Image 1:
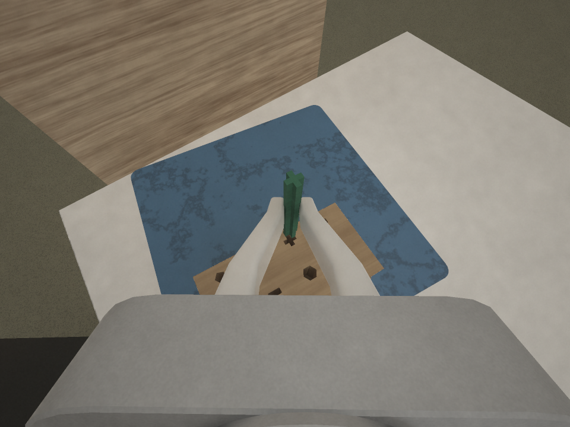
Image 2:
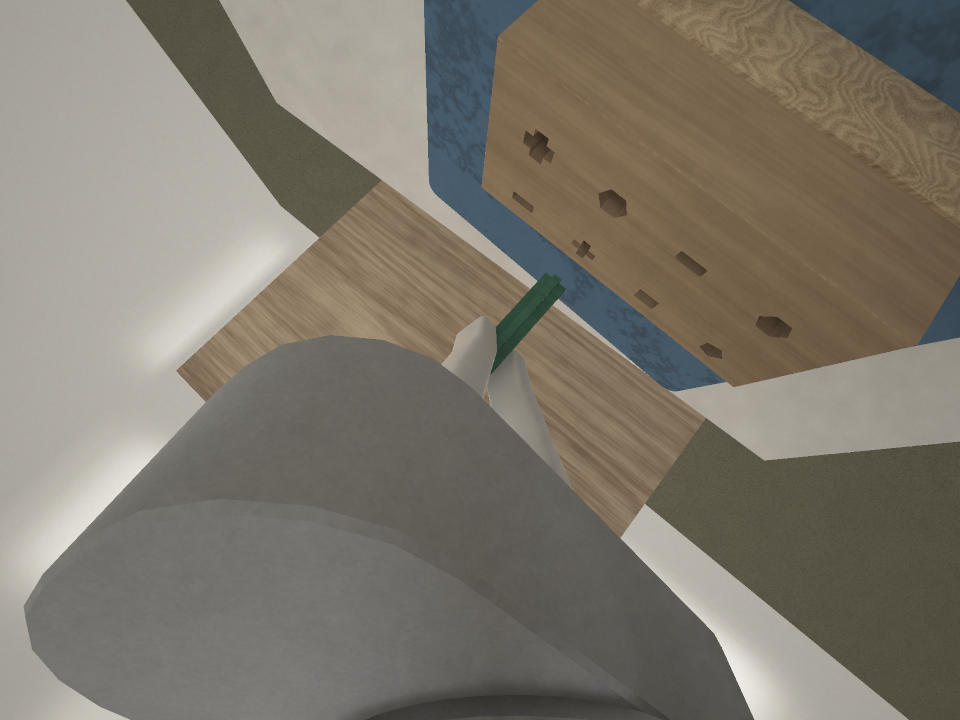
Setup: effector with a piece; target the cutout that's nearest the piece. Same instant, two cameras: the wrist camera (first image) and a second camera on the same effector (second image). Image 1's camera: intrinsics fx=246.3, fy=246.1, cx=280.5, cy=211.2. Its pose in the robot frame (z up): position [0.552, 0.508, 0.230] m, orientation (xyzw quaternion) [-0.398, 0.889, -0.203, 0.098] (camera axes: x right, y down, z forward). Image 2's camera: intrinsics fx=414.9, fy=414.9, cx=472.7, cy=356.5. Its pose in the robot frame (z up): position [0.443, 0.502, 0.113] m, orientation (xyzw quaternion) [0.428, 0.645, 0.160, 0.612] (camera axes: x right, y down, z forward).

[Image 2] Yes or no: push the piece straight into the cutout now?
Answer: Yes. It's lined up and straight, so guide it straight in.
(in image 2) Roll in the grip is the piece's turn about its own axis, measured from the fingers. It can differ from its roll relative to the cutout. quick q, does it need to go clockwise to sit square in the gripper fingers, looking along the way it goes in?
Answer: yes
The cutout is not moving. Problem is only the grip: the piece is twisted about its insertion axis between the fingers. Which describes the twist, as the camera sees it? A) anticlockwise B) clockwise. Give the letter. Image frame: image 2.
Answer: A
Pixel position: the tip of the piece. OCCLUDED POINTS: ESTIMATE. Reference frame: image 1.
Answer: x=290, y=231
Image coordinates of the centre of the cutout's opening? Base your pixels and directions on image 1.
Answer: x=289, y=239
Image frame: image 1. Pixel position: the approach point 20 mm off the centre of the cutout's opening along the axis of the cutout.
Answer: x=290, y=232
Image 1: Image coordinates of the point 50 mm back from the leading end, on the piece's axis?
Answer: x=292, y=205
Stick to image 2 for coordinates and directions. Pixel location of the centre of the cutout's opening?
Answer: x=583, y=249
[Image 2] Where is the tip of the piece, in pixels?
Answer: x=555, y=282
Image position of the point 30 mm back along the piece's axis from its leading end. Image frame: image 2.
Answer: x=512, y=329
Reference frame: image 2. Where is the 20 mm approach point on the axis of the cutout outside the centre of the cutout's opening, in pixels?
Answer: x=556, y=280
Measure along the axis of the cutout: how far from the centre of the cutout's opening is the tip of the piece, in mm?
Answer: 21.0 mm
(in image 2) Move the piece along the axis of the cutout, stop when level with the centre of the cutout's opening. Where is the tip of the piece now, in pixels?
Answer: x=583, y=250
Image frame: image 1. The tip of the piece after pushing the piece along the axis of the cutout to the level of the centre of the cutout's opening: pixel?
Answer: x=289, y=239
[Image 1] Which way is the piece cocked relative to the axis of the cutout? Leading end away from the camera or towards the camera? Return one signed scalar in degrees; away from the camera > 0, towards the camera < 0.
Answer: -0.3
